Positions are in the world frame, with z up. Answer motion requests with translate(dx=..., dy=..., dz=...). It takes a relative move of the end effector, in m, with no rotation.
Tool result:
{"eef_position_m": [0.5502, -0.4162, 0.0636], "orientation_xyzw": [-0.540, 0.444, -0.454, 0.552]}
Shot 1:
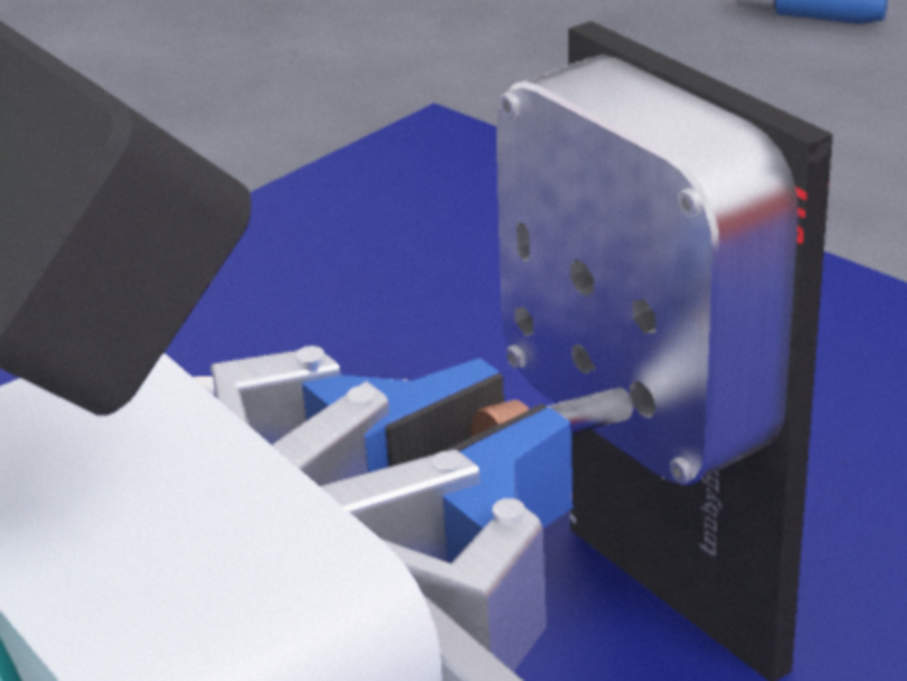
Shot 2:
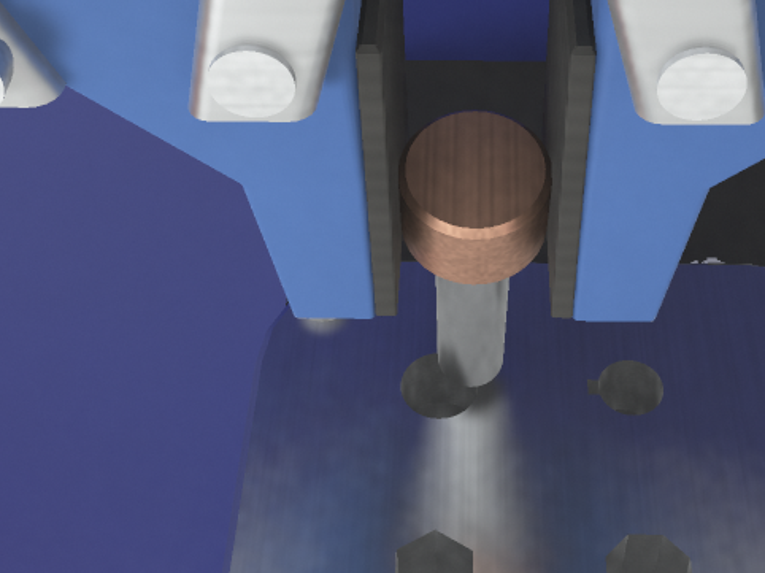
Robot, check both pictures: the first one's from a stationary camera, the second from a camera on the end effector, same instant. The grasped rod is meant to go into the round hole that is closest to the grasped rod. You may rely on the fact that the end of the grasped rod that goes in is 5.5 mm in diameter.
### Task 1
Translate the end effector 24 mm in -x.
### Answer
translate(dx=-0.0240, dy=0.0000, dz=0.0000)
